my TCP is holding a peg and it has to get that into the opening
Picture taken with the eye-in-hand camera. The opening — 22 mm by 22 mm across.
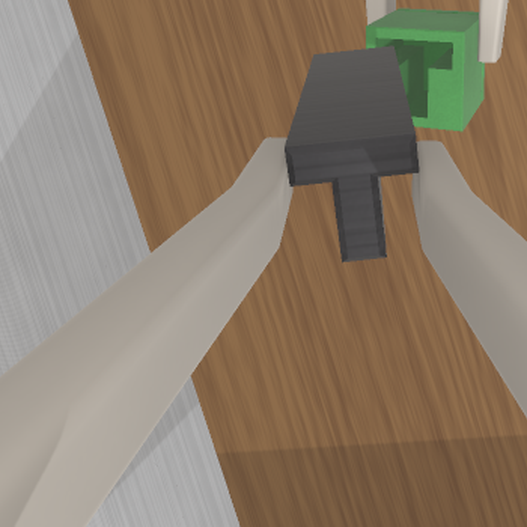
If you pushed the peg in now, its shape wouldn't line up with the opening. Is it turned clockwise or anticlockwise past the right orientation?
It's turned anticlockwise past it.

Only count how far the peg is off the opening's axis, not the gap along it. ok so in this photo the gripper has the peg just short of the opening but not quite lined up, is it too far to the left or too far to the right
too far to the left

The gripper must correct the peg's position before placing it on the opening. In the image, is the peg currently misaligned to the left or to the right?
To the left

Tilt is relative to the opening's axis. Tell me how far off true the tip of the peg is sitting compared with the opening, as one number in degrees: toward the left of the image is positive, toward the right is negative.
20°

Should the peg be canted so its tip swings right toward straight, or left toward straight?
Right

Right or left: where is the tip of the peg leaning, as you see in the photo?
left
